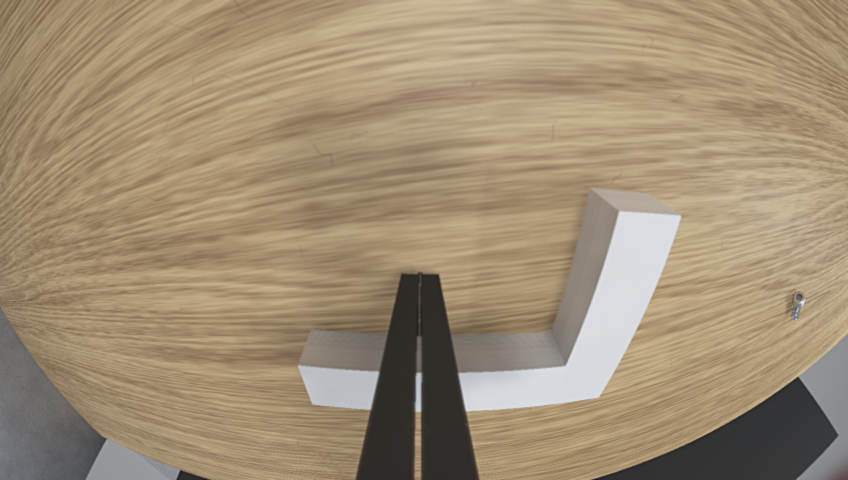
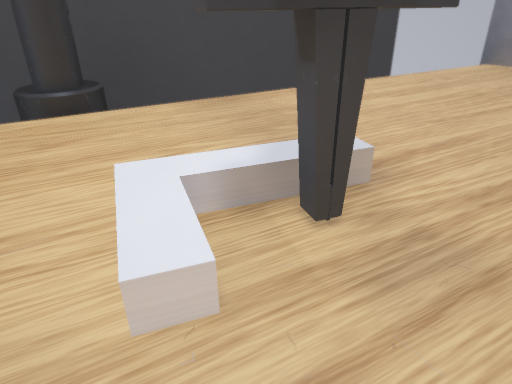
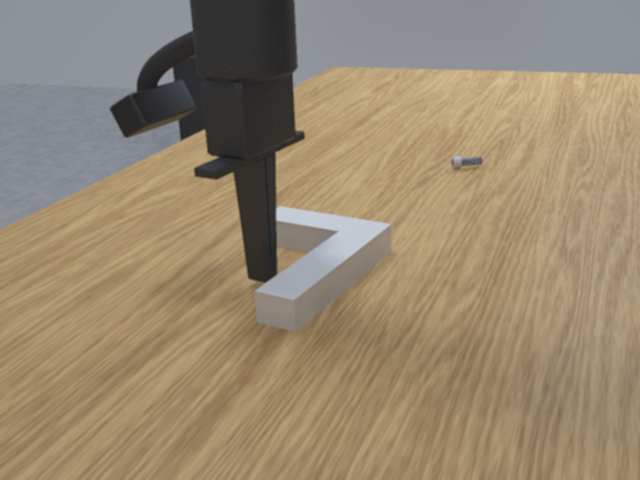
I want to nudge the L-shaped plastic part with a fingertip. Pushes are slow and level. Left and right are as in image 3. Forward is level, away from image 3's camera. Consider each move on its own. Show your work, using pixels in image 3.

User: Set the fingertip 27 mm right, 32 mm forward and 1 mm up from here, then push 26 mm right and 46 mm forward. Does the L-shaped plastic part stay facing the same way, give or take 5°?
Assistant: Center of mass: (322, 255)
Path: (303, 256) to (338, 232)
Looking along the push, its line passes 18 mm left of the center of mass.
Pushing on the left turns it clockwise.
Answer: No.

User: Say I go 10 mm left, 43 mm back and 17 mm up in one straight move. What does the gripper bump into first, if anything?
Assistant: Path of the gripper's tip: (262, 278) to (240, 283)
Height above the table: 4 mm to 21 mm
Nothing is in the way.
Answer: Nothing

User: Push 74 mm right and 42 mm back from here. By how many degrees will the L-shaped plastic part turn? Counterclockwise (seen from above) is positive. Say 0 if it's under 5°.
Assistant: Center of mass: (322, 255)
Path: (262, 278) to (375, 302)
Looking along the push, its line passes 38 mm right of the center of mass.
Pushing on the right turns it counterclockwise.
Answer: 42

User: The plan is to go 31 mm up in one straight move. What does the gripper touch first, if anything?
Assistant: Path of the gripper's tip: (262, 278) to (259, 235)
Height above the table: 4 mm to 36 mm
Nothing is in the way.
Answer: Nothing

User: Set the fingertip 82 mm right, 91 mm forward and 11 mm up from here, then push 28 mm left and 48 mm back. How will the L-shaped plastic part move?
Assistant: Center of mass: (322, 255)
Path: (373, 213) to (340, 237)
The line of the push goes through the center of mass.
That leaves almost no lever to turn it.
Answer: It slides along with almost no turn.

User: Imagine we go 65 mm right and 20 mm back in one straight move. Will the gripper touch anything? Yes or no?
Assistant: Path of the gripper's tip: (262, 278) to (359, 287)
Height above the table: 4 mm to 4 mm
After 21 mm, a finger hits the L-shaped plastic part at (293, 263).
Answer: Yes

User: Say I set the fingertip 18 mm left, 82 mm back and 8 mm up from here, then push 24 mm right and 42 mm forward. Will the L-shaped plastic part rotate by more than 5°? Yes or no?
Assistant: Center of mass: (322, 255)
Path: (221, 326) to (267, 293)
The line of the push goes through the center of mass.
That leaves almost no lever to turn it.
Answer: No

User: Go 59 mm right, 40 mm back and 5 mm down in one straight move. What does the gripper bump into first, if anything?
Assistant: Path of the gripper's tip: (262, 278) to (350, 309)
Height above the table: 4 mm to -1 mm
After 21 mm, a finger hits the L-shaped plastic part at (294, 263).
Answer: The L-shaped plastic part
